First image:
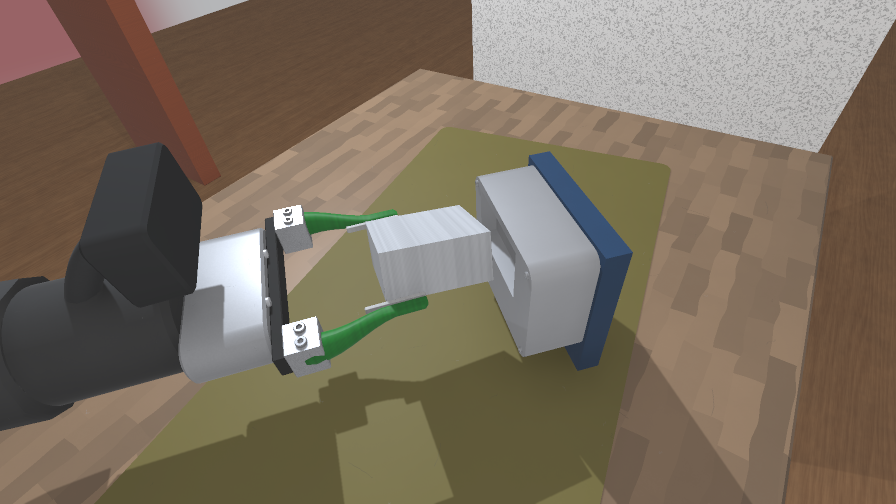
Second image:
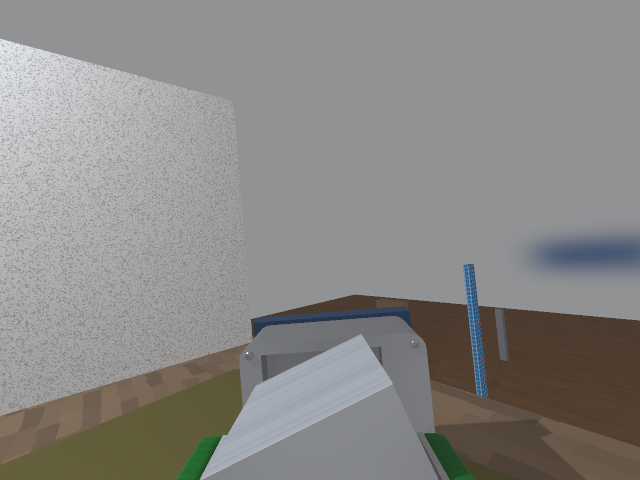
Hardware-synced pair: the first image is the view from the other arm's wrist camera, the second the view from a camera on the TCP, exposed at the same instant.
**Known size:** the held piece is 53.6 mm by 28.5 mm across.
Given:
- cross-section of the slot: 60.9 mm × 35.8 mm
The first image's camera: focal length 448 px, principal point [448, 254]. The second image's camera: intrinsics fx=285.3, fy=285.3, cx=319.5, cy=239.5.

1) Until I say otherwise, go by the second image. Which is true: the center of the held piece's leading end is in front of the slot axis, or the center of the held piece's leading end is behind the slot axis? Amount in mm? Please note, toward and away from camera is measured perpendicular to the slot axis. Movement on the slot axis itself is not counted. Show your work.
The second image: leading end at [322, 388], slot at [323, 387]
The first image: leading end at [475, 239], slot at [496, 241]
Let g be the gap along the axis, d the offset away from the second image's camera, and s the offset to the right in the second image
s ≈ -0.5 mm
In the second image it looks 0.8 mm out along the axis: 0.43 g + 0.9 d = 0.8
In the first image it looks 11.8 mm out along the axis: 0.97 g + 0.2 d - 0.15 s = 11.8
Solving: g = 13.2 mm, d = -5.4 mm
Final answer: in front, 5.4 mm
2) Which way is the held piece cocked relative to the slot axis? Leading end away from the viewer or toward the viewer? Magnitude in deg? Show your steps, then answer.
Leading end at [322, 388]
50 mm back along its center line: [322, 460]
If it were straight, that would be at [314, 475]
The difference has a component of 15.2 px toward the viewer
At about 3.63 px/mm, that's 15.2 / 3.63 = 4.2 mm
Its rear end leans asin(4.2 / 50) = 5° that way, so its leading end points away from the viewer
Final answer: away, 5°
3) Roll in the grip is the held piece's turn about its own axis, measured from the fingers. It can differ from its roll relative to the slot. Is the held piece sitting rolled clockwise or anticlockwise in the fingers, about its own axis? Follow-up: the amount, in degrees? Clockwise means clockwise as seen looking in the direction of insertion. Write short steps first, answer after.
Across its leading end, its midline runs from [268, 415] to [374, 362]
Square in the fingers, that would run from [263, 389] to [381, 388]
So it's rolled about 25° anticlockwise
Final answer: anticlockwise, 25°
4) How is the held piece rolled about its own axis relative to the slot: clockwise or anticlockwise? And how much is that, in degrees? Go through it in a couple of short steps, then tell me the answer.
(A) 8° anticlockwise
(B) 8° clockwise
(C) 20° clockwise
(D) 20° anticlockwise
Across its leading end, its midline runs from [268, 415] to [374, 362]
Matched to the slot, that would run from [263, 394] to [380, 383]
So it's rolled about 20° anticlockwise
Final answer: D
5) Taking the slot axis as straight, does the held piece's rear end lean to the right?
yes
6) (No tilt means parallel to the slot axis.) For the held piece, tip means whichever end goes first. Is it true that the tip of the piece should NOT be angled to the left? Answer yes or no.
yes
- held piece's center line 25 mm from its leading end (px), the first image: [434, 248]
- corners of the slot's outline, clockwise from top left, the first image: [480, 188], [515, 253], [513, 298], [481, 232]
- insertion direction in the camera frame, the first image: [0.97, -0.22, 0.14]
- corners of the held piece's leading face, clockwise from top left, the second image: [255, 385], [361, 333], [388, 392], [281, 445]
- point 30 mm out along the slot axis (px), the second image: [320, 423]
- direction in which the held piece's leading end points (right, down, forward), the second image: [0.00, 0.11, 0.99]
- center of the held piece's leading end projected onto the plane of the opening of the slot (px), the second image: [323, 375]
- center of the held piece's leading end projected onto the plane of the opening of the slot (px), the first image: [496, 235]
